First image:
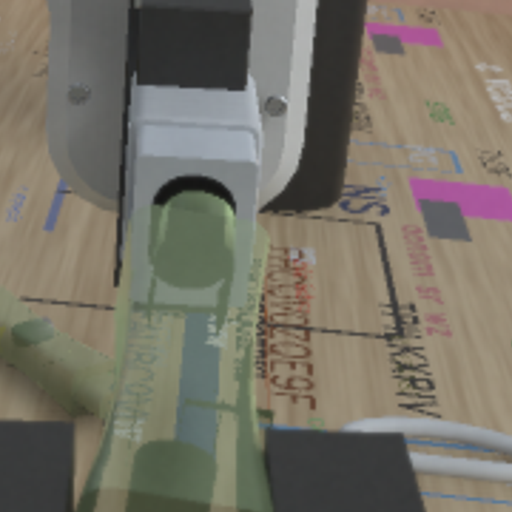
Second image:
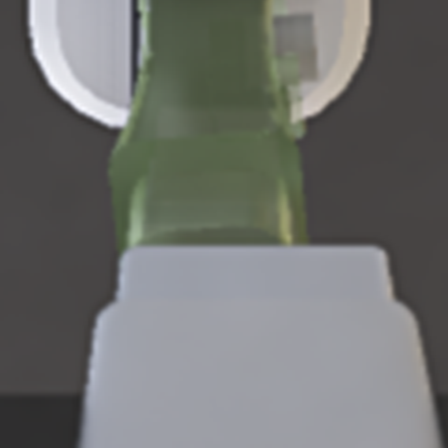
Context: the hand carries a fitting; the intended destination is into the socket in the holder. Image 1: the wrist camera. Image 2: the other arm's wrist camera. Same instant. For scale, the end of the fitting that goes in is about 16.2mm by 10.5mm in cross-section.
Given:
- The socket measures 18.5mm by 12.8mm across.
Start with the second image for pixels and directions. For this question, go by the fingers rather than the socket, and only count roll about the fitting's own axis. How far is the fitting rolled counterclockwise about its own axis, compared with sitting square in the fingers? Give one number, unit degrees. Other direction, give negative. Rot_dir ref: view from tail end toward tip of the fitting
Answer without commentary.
-7
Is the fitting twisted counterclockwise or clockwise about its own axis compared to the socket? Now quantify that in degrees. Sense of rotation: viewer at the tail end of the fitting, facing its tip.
clockwise, 5°
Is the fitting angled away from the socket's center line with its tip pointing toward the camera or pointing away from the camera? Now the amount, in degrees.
away, 3°
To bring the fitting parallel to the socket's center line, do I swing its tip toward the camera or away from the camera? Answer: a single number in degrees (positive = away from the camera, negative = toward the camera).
-3
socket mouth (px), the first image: (192, 232)
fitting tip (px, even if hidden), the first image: (194, 243)
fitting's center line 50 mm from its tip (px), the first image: (179, 418)
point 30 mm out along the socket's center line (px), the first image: (194, 320)
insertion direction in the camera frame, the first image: [0.02, -0.33, 0.94]
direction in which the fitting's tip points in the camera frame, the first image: [0.06, -0.33, 0.94]
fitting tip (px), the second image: (209, 274)
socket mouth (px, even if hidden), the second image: (253, 338)
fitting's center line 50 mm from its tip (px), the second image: (211, 84)
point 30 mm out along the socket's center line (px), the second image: (249, 211)
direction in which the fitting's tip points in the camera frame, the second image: [0.00, 0.33, -0.94]
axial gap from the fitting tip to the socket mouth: 13.7 mm
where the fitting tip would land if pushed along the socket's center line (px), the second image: (208, 336)
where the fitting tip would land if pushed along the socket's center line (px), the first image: (192, 207)
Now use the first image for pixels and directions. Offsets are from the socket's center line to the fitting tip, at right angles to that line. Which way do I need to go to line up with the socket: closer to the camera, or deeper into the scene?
Deeper into the scene.
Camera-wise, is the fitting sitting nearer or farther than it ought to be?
nearer
